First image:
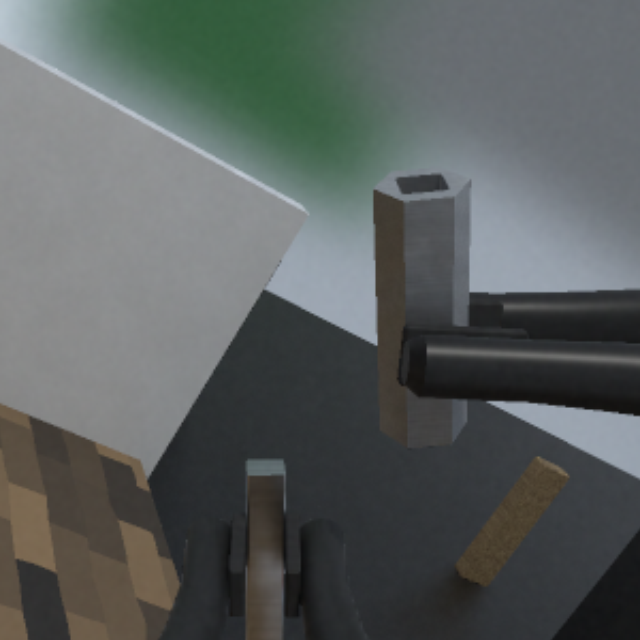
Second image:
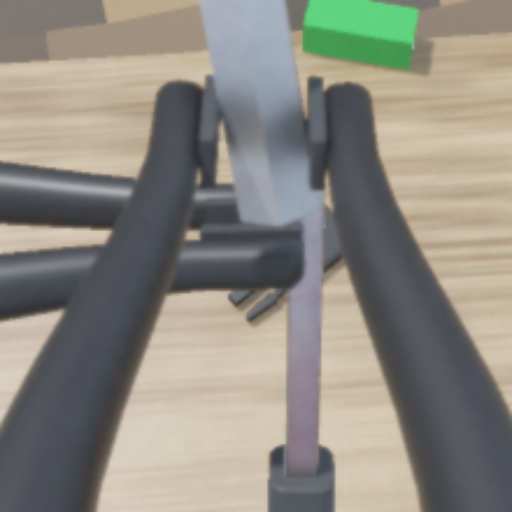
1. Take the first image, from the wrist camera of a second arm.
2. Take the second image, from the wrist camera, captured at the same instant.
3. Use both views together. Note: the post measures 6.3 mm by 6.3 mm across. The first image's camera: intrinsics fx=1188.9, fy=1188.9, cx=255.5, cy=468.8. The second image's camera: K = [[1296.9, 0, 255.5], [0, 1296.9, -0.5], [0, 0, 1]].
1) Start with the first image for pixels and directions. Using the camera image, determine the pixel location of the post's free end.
(265, 467)
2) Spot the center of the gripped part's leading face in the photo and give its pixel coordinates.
(423, 427)
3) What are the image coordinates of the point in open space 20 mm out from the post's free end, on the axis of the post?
(266, 352)
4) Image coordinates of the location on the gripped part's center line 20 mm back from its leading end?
(422, 314)
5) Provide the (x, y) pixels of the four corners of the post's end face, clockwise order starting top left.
(245, 460), (283, 459), (286, 475), (247, 475)
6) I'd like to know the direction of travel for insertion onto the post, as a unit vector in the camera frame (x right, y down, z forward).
[-0.01, 0.92, 0.40]
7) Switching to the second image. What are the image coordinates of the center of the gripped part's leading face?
(279, 206)
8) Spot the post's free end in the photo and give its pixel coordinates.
(306, 172)
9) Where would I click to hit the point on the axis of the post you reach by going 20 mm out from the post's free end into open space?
(308, 71)
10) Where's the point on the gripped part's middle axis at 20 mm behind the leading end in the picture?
(258, 88)
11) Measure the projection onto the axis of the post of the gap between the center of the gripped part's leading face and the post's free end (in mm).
8.7
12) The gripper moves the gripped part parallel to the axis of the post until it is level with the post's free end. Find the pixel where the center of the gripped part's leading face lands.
(279, 253)
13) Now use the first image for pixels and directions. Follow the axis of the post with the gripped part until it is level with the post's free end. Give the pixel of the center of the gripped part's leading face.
(419, 477)
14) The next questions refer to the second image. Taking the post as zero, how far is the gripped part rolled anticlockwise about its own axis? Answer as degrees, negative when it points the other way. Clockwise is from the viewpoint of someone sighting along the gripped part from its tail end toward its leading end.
-0.1
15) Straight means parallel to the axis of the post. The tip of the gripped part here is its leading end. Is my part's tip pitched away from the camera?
No.
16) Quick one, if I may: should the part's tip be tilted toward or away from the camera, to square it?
Away
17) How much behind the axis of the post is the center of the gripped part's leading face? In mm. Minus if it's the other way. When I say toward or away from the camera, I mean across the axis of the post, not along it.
-25.0
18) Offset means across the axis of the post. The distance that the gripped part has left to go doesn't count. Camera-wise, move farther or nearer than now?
Farther
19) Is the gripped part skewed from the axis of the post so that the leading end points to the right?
yes
